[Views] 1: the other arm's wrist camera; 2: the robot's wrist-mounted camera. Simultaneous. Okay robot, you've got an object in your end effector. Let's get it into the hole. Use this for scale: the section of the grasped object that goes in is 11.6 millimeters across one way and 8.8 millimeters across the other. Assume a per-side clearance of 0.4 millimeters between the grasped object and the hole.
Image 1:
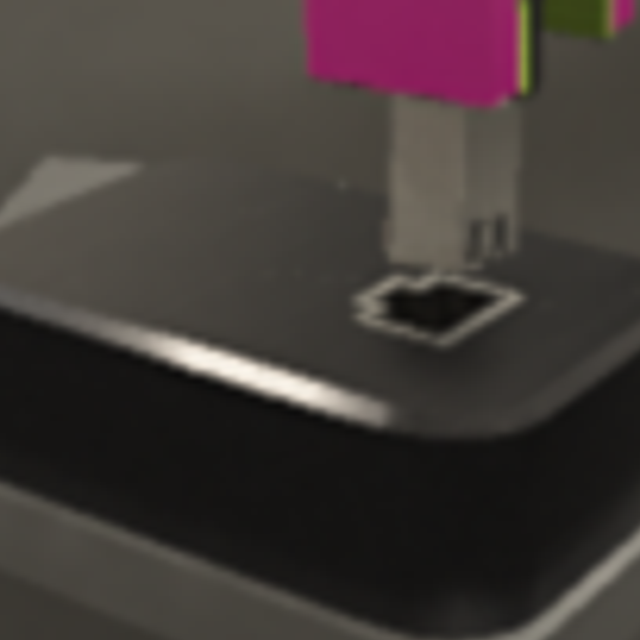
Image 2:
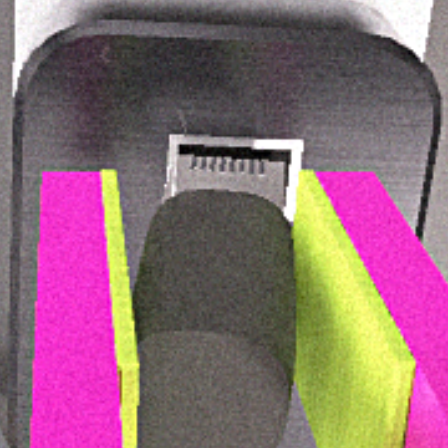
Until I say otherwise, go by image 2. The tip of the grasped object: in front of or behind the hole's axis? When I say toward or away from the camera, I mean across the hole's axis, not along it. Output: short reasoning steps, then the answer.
Image 2: tip at (227, 186), hole at (232, 177)
Image 1: tip at (453, 258), hole at (440, 307)
Let g be the gap along the axis, d the offset away from image 2's camera, and s the offset to the right in image 2
s ≈ -0.7 mm
In image 2 it looks 0.8 mm out along the axis: 0.38 g + 0.92 d + 0.01 s = 0.8
In image 1 it looks 4.3 mm out along the axis: 0.93 g + 0.08 d - 0.35 s = 4.3
Solving: g = 4.4 mm, d = -1.0 mm
Answer: In front
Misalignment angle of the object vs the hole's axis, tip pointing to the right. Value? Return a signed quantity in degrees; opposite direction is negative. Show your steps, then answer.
Tip at (227, 186)
30 mm back along its center line: (210, 335)
If it were straight, that would be at (256, 326)
The difference has a component of 46.7 px to the left
At about 12.36 px/mm, that's 46.7 / 12.36 = 3.8 mm
Its back end leans asin(3.8 / 30) = 7° that way, so its tip points to the right
Answer: 7
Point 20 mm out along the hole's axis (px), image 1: (443, 88)
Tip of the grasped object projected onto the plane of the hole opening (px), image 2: (224, 170)
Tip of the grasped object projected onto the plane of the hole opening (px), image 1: (453, 306)
